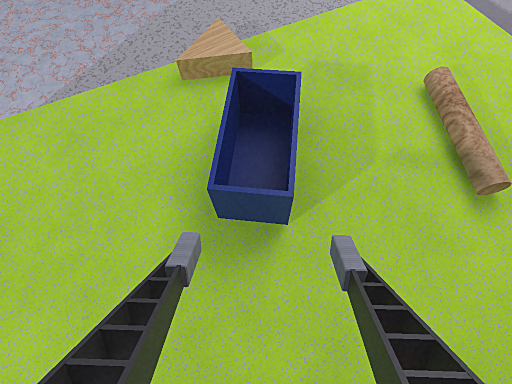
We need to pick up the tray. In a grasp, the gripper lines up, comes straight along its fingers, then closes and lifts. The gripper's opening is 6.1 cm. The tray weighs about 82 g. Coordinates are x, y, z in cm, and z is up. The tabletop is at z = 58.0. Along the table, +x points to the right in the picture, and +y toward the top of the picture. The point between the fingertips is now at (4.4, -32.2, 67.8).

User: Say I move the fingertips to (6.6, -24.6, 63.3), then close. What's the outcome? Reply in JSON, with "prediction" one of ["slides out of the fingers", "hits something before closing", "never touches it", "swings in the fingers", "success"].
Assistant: {"prediction": "success"}

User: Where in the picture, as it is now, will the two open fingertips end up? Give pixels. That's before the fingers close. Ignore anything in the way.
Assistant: (251, 157) and (335, 158)

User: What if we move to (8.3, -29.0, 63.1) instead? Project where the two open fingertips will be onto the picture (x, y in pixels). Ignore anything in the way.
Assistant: (276, 214) and (369, 216)

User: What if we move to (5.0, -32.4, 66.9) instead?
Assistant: (216, 250) and (340, 253)
